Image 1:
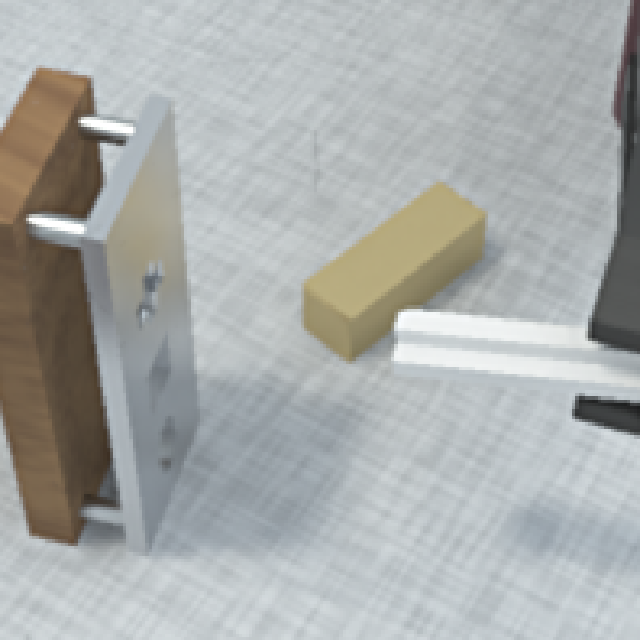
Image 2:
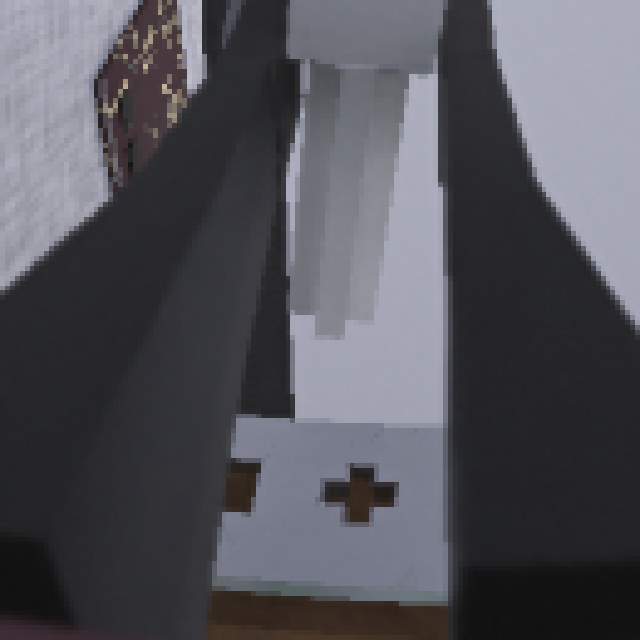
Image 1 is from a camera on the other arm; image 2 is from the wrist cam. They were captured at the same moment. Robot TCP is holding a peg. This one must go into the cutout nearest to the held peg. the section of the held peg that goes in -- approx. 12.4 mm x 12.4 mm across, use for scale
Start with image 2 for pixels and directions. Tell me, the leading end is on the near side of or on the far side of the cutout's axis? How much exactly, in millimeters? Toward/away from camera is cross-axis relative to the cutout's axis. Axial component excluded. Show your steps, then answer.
Image 2: leading end at (331, 308), cutout at (358, 493)
Image 1: leading end at (400, 341), cutout at (150, 293)
Let g be the gap along the axis, d the offset away from image 2's camera, and s the offset to the right in image 2
s ≈ -1.9 mm
In image 2 it looks 27.7 mm out along the axis: 0.6 g + 0.8 d + 0.01 s = 27.7
In image 1 it looks 47.3 mm out along the axis: 0.96 g - 0.13 d - 0.23 s = 47.3
Solving: g = 48.6 mm, d = -1.8 mm
So: near side, 1.8 mm

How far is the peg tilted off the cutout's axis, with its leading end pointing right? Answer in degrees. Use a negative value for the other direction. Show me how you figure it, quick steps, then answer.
Leading end at (331, 308)
50 mm back along its center line: (365, 14)
If it were straight, that would be at (310, 8)
The difference has a component of 54.5 px right
At about 8.2 px/mm, that's 54.5 / 8.2 = 6.6 mm
Its tail end leans asin(6.6 / 50) = 8° that way, so its leading end points left
So: -8

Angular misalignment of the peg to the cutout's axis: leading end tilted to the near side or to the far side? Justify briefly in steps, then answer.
If it were straight, the peg would be seen about 47° from end-on
It's seen about 45° from end-on
Its tail end leans 47 - 45 = 2° to the near side, so its leading end points to the far side
So: far side
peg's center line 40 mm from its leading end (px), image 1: (613, 364)
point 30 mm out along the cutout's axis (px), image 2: (349, 383)
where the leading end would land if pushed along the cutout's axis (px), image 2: (348, 501)
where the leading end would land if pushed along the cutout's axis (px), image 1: (154, 292)
